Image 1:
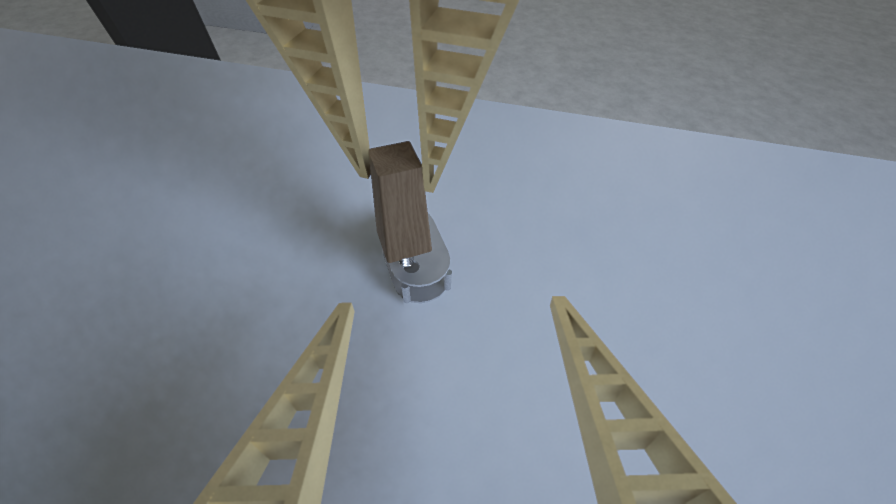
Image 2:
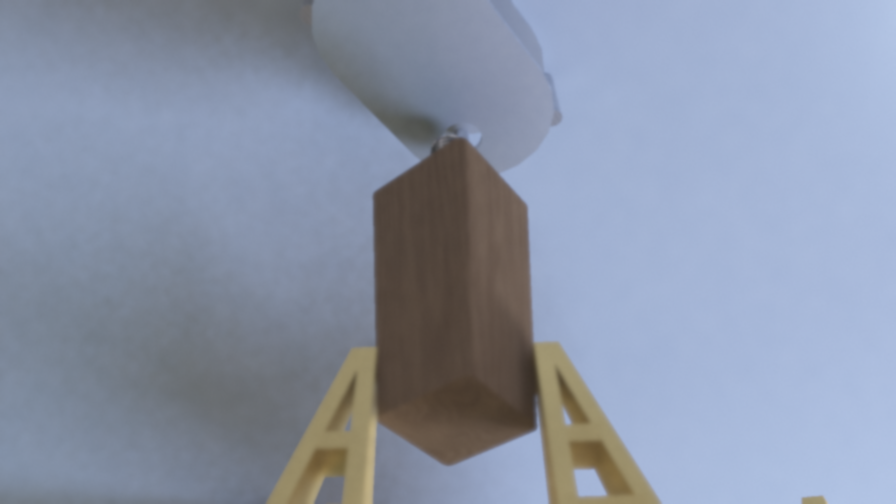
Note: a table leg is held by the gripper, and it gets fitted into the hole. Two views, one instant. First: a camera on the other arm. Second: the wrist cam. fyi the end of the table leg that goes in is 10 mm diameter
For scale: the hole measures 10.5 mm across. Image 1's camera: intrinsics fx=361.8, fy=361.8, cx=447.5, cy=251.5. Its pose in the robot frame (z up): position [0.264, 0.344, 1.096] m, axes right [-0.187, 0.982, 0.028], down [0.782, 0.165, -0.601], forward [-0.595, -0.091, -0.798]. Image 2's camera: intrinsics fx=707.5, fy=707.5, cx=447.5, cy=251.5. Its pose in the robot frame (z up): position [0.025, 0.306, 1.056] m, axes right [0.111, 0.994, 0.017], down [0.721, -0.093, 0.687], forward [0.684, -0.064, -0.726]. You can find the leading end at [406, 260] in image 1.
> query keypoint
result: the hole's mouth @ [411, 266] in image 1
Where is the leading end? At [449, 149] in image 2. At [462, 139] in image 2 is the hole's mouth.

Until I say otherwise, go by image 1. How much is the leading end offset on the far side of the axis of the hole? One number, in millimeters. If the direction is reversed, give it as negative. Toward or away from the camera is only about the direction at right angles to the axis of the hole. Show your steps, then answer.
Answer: Image 1: leading end at [406, 260], hole at [411, 266]
Image 2: leading end at [449, 149], hole at [462, 139]
Let g be the gap along the axis, d the offset away from image 1's camera, and s the offset to the right in image 1
s ≈ -3.1 mm
In image 1 it looks 4.1 mm out along the axis: 0.57 g + 0.82 d + 0.01 s = 4.1
In image 2 it looks 2.4 mm out along the axis: 0.57 g - 0.76 d - 0.31 s = 2.4
Solving: g = 4.8 mm, d = 1.7 mm
Final answer: 1.7

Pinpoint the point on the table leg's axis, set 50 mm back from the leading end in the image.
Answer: [400, 207]

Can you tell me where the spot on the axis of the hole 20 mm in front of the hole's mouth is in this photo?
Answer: [409, 248]

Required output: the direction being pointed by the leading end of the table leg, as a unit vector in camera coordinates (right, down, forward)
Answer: [-0.03, 0.60, 0.80]

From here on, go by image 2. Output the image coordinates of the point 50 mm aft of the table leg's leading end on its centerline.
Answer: [453, 287]

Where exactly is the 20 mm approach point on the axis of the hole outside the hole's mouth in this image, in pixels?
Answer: [464, 185]

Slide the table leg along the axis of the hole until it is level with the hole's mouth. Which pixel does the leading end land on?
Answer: [448, 138]

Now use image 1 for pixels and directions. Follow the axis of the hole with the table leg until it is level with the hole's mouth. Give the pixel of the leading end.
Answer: [406, 265]

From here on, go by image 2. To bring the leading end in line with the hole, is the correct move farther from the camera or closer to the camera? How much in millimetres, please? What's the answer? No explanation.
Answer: farther, 0.3 mm
